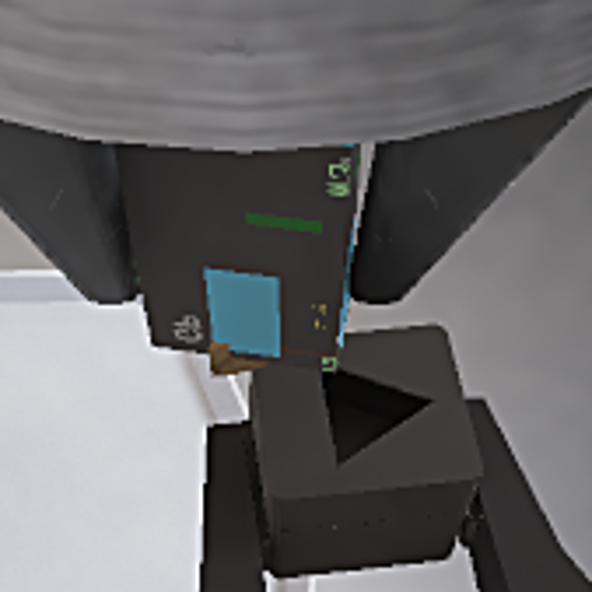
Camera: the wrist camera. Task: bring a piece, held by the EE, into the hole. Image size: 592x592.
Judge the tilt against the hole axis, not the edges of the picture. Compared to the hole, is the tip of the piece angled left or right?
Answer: Right.

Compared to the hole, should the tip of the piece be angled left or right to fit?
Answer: Left.

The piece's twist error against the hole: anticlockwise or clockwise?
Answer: The twist error is clockwise.

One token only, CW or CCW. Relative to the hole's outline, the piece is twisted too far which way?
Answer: CW

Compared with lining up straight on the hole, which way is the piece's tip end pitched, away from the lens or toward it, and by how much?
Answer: Away from the lens, 3°

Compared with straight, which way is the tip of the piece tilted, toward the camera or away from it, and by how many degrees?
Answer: Away from the camera, 3°

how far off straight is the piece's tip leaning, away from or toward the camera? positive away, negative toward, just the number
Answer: +3°

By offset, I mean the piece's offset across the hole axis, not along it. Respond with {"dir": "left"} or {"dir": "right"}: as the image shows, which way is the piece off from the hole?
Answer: {"dir": "left"}

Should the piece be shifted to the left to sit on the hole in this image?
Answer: No

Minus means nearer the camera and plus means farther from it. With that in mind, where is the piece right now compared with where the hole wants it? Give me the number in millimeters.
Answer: +5 mm
